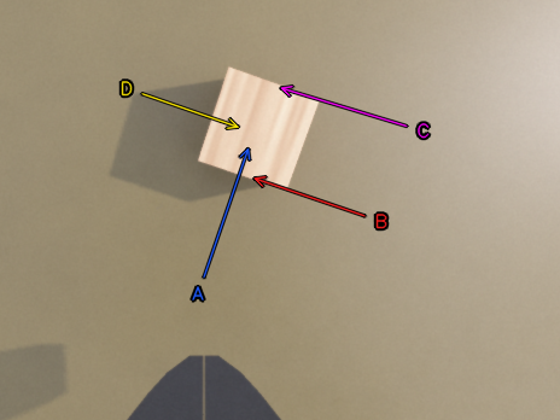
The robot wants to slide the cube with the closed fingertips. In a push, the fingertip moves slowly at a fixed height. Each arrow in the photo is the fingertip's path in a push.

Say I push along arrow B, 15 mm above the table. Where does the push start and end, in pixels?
From (364, 215) to (255, 178)

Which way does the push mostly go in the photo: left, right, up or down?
left

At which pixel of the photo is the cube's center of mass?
(253, 131)

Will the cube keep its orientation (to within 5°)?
No
